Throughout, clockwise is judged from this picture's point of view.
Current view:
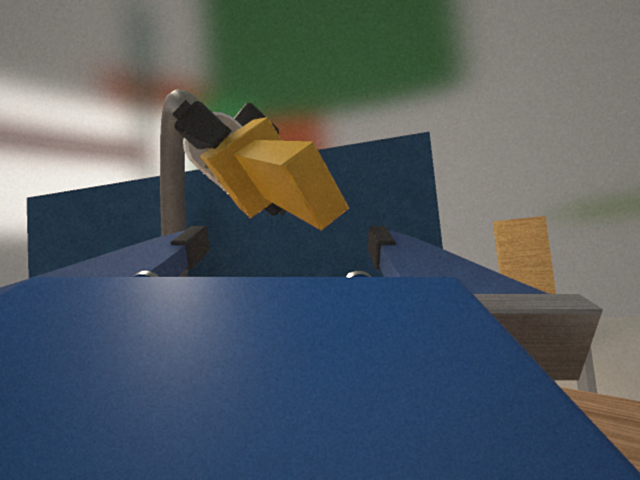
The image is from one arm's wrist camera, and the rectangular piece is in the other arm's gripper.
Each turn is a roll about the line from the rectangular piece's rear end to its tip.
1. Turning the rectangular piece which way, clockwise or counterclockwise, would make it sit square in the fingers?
counterclockwise

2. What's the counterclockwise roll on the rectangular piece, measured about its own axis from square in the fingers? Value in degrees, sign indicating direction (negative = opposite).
-12.5
